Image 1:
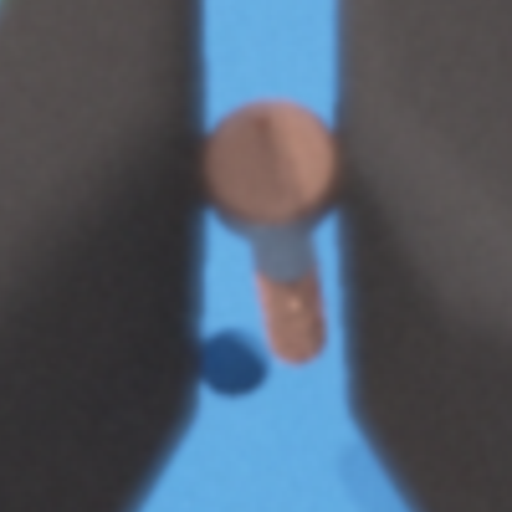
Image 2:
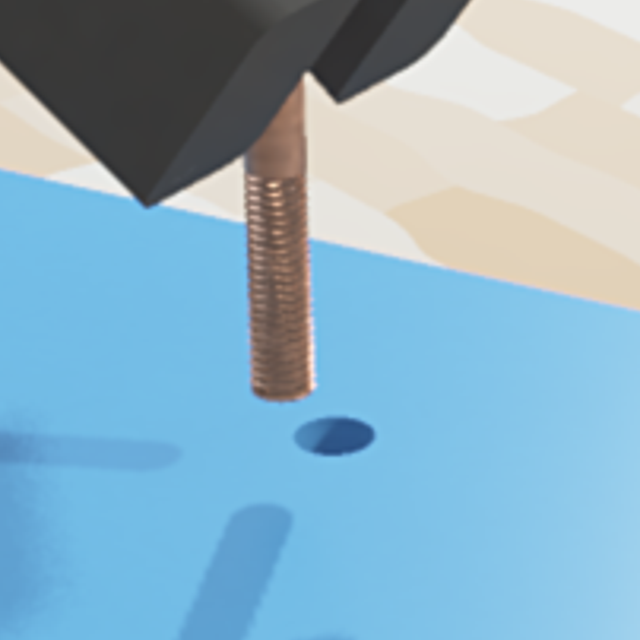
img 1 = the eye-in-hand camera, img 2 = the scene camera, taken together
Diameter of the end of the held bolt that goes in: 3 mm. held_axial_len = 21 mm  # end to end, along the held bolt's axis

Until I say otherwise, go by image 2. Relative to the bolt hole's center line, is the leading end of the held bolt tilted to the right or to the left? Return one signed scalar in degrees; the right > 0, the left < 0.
-1
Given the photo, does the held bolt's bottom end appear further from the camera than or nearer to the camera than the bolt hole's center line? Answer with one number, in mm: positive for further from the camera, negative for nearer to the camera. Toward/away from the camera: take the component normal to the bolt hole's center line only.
-2.3
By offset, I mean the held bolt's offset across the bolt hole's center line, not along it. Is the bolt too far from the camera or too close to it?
Too close to the camera, by 2.3 mm.
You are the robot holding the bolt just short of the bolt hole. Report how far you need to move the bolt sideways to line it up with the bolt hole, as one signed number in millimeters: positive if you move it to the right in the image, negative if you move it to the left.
+2.3 mm
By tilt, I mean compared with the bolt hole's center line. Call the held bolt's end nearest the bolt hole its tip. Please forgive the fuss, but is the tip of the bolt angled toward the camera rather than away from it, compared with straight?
Yes
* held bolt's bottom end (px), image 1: [298, 338]
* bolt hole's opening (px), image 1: [233, 362]
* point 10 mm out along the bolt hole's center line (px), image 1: [229, 283]
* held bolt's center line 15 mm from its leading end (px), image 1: [278, 216]
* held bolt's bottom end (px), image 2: [282, 391]
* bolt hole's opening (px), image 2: [334, 436]
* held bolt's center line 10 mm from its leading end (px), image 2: [275, 188]
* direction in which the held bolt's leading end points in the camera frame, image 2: [0.05, 0.95, 0.30]
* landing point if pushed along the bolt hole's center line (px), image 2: [286, 462]
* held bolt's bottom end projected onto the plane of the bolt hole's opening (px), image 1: [297, 366]
